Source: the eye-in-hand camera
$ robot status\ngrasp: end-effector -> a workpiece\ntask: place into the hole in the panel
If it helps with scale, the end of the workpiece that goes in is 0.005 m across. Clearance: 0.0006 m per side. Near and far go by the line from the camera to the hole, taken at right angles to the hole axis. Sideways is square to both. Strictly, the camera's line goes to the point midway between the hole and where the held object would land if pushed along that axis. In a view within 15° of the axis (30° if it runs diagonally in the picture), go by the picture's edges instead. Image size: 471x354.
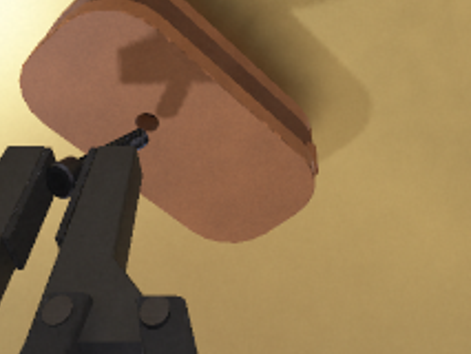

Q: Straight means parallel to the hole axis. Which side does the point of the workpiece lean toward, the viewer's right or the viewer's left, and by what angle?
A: The viewer's right, 28°

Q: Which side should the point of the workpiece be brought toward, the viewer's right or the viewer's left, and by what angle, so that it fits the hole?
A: The viewer's left, 28°

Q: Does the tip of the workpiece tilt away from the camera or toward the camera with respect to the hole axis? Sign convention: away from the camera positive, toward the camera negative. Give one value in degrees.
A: +10

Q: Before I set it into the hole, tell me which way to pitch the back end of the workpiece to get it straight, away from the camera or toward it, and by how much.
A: Away from the camera by 10°
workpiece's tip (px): [141, 137]
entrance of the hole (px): [147, 122]
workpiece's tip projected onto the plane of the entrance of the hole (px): [146, 120]
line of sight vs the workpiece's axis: 42°
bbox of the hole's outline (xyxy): [135, 113, 159, 131]

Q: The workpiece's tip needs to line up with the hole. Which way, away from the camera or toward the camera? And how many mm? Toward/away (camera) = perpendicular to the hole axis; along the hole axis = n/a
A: away, 0.5 mm
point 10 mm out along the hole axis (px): [138, 148]

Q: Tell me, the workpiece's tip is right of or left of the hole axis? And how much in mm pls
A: left, 0.2 mm

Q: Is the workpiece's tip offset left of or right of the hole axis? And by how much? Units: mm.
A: left, 0.2 mm
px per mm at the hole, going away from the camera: 3.0
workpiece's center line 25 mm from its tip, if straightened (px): [114, 216]
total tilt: 30°
